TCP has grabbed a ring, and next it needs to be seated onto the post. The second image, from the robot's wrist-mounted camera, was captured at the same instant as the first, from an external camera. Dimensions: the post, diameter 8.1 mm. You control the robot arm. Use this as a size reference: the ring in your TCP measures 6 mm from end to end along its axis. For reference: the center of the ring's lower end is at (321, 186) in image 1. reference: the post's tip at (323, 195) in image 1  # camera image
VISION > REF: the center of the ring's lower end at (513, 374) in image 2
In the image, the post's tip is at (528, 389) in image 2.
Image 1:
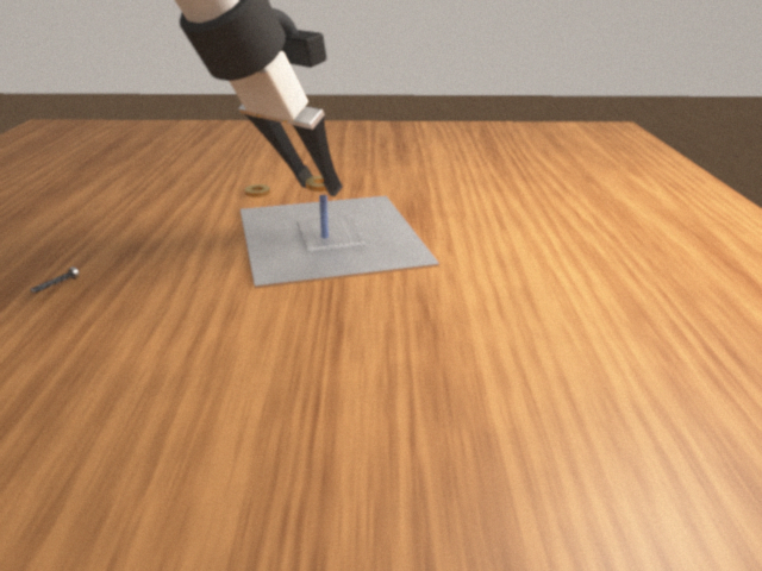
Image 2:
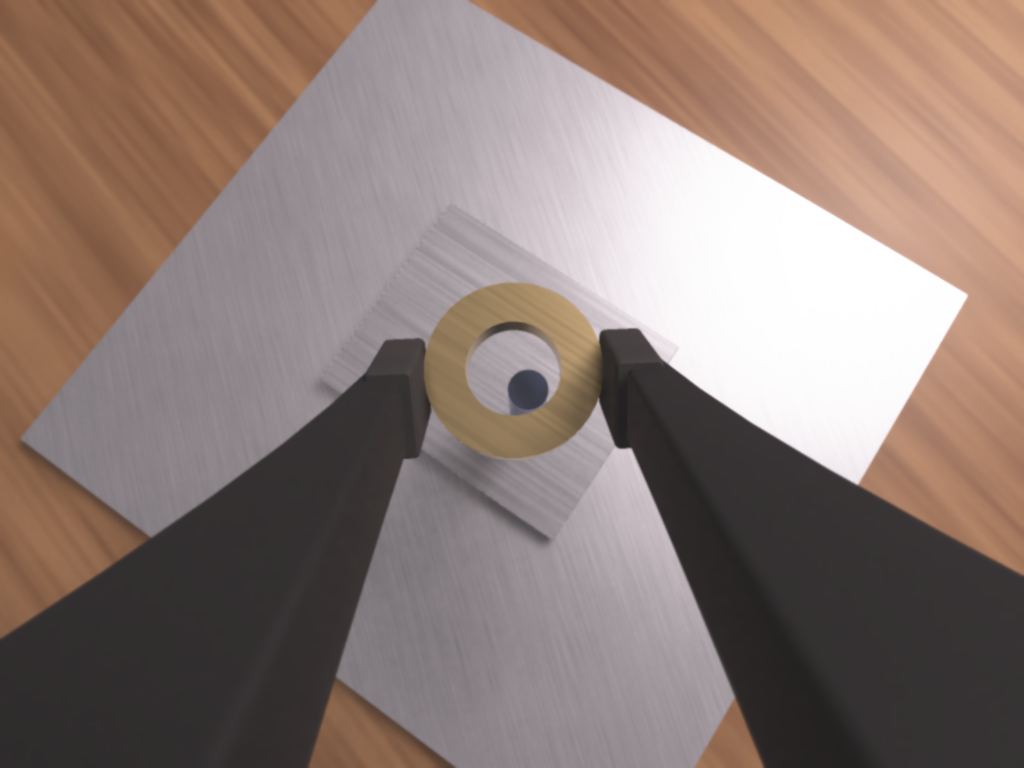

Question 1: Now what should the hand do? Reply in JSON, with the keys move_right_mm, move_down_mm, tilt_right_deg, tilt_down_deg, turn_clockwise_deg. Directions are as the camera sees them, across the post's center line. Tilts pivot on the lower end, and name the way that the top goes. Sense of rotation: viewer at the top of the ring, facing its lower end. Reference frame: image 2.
{"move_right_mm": 2.8, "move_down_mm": 1.1, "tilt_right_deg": 0, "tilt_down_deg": 0, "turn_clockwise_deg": 0}
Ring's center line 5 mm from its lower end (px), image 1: (321, 181)
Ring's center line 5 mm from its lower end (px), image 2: (513, 369)
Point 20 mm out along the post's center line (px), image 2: (529, 367)
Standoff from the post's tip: 9 mm
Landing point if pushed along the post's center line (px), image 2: (514, 384)
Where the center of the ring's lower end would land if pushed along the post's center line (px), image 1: (322, 194)

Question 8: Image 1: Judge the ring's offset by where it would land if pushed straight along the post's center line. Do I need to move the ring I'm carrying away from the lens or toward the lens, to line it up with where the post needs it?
I need to move it toward the lens.

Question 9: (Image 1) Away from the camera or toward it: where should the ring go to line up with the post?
Toward it
